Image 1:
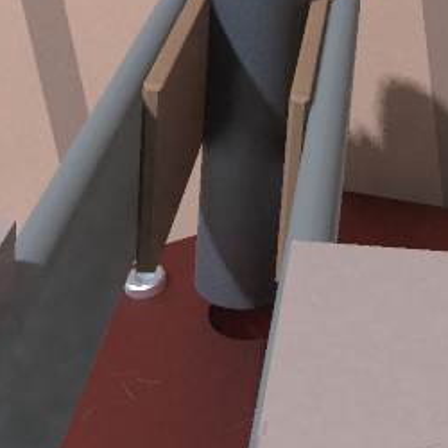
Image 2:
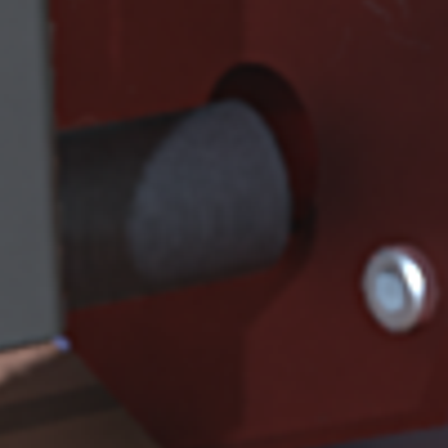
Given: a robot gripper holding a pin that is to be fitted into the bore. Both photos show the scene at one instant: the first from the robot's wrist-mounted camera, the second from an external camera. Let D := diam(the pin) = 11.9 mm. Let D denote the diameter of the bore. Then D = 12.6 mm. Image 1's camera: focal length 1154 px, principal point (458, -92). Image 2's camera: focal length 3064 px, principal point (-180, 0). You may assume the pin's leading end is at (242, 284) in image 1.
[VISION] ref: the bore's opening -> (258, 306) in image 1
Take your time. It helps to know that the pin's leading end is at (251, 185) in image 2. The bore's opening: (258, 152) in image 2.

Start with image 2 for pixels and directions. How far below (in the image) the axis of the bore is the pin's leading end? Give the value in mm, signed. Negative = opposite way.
+2.2
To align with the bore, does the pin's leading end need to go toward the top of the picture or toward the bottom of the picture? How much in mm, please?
2.2 mm up
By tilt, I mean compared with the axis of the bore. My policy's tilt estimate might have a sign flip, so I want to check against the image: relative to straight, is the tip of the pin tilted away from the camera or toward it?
The tip is tilted toward the camera.
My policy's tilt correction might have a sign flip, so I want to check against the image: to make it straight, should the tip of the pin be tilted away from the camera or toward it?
The tip should be tilted away from the camera.
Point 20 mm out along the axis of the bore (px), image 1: (240, 169)
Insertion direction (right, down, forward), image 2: [0.85, -0.10, 0.51]
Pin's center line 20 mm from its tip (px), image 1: (251, 142)
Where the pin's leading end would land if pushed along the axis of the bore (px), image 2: (277, 181)
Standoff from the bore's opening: 2.2 mm
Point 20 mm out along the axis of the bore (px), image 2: (21, 190)
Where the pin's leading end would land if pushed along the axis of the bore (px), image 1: (244, 298)
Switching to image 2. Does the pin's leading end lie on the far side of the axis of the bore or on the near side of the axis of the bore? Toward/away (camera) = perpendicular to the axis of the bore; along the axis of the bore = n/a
Near side
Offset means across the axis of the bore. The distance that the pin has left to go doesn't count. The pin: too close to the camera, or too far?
Too close
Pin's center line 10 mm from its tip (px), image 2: (121, 209)
